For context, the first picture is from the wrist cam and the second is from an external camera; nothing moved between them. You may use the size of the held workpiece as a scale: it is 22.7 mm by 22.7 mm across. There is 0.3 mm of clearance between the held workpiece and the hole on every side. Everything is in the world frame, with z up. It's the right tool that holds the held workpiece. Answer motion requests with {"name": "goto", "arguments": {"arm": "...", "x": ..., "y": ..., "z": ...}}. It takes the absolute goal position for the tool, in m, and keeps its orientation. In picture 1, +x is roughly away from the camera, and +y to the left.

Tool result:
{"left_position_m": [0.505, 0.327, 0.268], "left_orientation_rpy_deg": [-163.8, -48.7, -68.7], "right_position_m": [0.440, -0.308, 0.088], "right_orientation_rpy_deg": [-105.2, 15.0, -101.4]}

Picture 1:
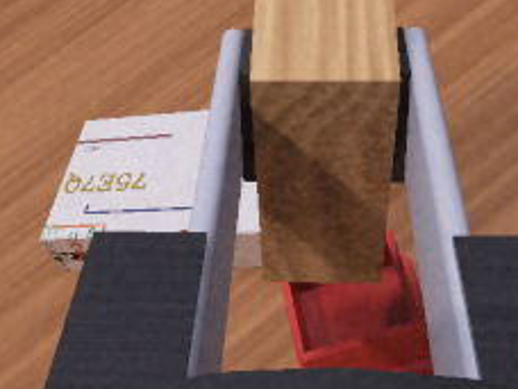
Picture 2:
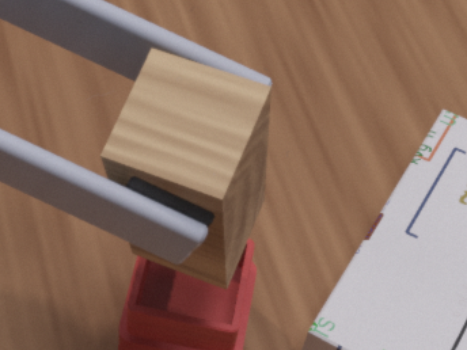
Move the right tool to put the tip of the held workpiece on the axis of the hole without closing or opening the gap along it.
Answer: {"name": "goto", "arguments": {"arm": "right", "x": 0.440, "y": -0.308, "z": 0.088}}

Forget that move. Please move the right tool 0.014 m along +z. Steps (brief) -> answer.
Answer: Now at [0.440, -0.308, 0.088]
Move by [0.000, 0.000, 0.014]
x: 0.440 + 0.000 = 0.440
y: -0.308 + 0.000 = -0.308
z: 0.088 + 0.014 = 0.102
Answer: {"name": "goto", "arguments": {"arm": "right", "x": 0.440, "y": -0.308, "z": 0.102}}

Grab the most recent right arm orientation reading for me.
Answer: [-105.2, 15.0, -101.4]
